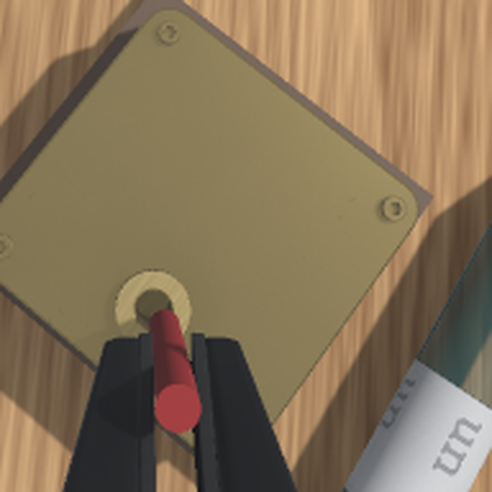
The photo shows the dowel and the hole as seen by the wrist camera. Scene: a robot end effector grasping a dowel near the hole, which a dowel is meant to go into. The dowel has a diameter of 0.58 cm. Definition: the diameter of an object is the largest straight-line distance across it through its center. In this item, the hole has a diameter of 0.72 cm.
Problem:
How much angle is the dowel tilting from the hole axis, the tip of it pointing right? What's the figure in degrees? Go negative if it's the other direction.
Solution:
0
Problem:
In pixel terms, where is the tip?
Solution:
(164, 325)
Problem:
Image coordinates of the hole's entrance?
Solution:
(153, 310)
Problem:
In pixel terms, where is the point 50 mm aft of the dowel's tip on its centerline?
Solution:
(174, 387)
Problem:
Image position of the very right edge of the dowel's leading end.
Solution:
(179, 325)
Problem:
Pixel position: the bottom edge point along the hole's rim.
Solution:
(153, 330)
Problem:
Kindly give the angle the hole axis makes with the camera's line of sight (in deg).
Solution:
8°
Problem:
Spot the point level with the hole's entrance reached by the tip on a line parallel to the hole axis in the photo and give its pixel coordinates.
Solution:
(163, 322)
